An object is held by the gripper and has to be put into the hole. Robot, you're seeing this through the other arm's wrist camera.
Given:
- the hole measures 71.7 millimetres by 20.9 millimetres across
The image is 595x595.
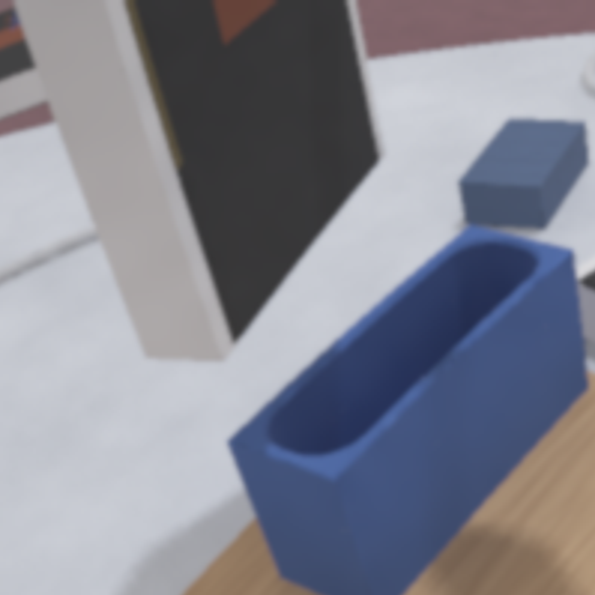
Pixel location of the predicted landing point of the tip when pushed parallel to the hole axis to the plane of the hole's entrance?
[308, 356]

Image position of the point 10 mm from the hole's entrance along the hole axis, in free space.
[398, 293]

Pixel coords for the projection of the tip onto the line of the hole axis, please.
[382, 220]

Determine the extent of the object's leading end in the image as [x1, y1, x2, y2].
[161, 153, 375, 358]

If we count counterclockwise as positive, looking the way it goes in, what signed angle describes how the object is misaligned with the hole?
15.7°

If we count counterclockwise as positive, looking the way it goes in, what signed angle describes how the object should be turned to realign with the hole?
-15.7°

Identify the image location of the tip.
[275, 244]

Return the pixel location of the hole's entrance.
[408, 334]

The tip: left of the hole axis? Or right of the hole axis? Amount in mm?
left, 19.7 mm

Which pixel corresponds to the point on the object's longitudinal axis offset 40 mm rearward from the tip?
[221, 48]
